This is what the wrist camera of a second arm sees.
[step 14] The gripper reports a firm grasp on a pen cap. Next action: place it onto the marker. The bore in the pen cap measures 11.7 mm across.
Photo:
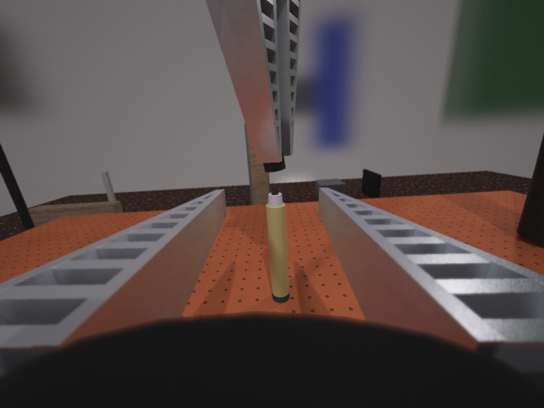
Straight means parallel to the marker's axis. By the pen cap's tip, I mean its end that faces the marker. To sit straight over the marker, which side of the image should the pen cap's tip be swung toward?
Left

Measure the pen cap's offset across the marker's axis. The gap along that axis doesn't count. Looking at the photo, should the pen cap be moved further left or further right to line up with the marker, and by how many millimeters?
Further left, 1 mm

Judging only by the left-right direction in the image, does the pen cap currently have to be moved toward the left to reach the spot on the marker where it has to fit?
Yes
